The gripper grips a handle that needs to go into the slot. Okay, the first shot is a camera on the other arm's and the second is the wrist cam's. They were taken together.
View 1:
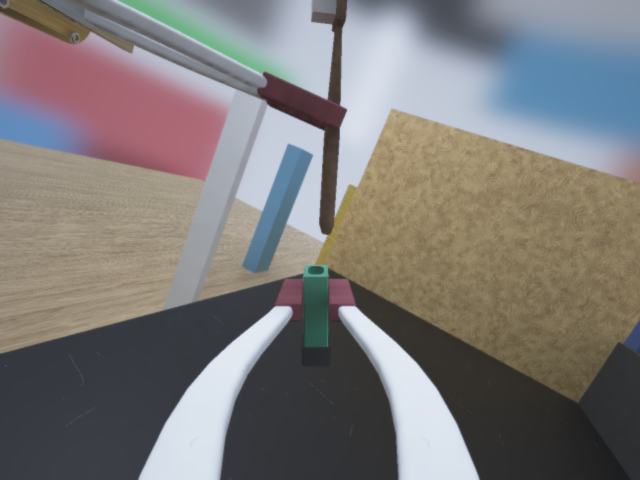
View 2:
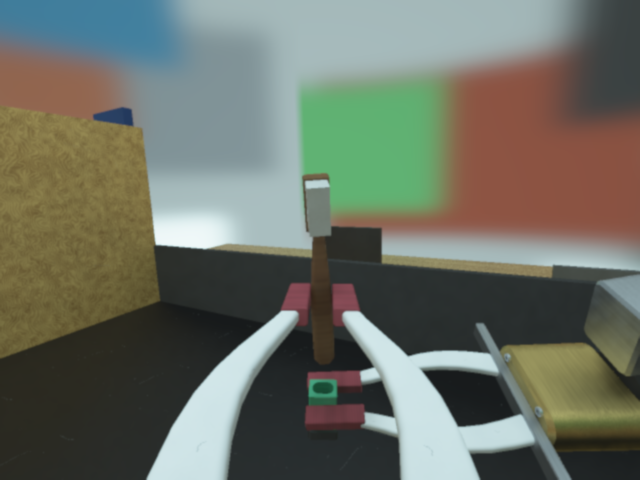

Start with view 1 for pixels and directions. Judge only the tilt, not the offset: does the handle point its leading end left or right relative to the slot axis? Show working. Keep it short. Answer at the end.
Leading end at (325, 233)
50 mm back along its center line: (332, 118)
If it were straight, that would be at (326, 117)
The difference has a component of 6.6 px right
At about 2.35 px/mm, that's 6.6 / 2.35 = 2.8 mm
Its rear end leans asin(2.8 / 50) = 3° that way, so its leading end points left
So: left
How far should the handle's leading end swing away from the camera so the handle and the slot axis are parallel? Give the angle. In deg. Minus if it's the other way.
+2
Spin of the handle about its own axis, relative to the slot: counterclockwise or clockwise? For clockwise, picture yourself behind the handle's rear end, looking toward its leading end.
counterclockwise
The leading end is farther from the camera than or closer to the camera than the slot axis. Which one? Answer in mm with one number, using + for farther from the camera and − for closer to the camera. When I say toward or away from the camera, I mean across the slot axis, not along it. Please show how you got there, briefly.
View 1: leading end at (325, 233), slot at (315, 270)
View 2: leading end at (324, 361), slot at (323, 387)
Let g be the gap along the axis, d the offset away from view 1's camera, and s the offset to the right in view 1
s ≈ 4.6 mm
In view 1 it looks 16.8 mm out along the axis: 0.94 g + 0.33 d - 0.01 s = 16.8
In view 2 it looks 0.9 mm across the axis (right is positive): -1.0 d + 0.01 s = 0.9
Solving: g = 18.2 mm, d = -0.9 mm
So: -0.9
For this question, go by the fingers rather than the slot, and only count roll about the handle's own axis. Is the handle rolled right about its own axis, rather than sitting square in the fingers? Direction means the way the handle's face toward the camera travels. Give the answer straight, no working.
yes
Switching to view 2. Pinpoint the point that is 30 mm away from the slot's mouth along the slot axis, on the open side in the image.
(323, 354)
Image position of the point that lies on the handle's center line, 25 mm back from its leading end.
(323, 329)
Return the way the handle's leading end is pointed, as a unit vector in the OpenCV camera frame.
[0.04, 0.88, 0.48]
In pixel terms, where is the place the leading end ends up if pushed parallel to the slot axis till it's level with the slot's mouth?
(324, 380)
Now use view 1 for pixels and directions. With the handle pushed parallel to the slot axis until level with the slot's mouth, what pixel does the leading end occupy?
(325, 270)
